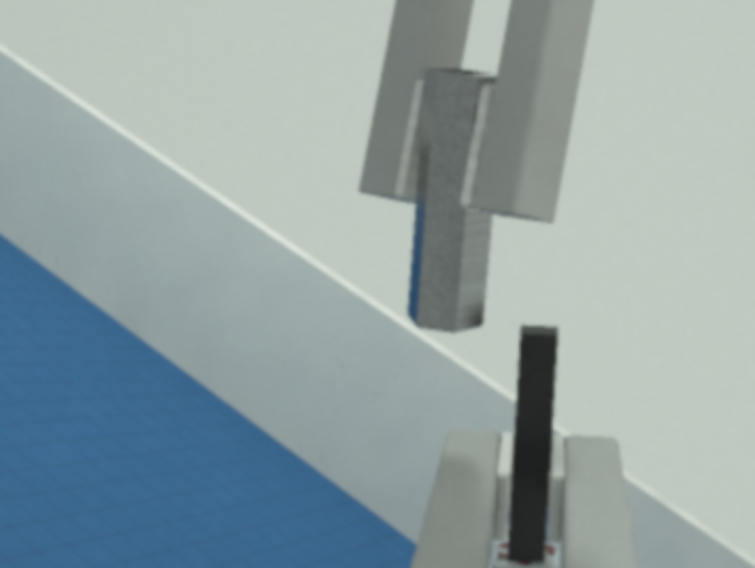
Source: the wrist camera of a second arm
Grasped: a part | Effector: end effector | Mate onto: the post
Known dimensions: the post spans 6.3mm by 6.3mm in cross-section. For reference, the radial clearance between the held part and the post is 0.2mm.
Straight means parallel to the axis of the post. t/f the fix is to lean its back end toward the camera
false

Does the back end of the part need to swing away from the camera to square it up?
Yes

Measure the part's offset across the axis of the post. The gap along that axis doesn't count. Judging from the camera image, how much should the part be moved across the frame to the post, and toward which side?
15.7 mm toward the right

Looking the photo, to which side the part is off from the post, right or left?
Left

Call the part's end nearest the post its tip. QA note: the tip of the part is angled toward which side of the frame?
Left

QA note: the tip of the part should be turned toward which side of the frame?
Right
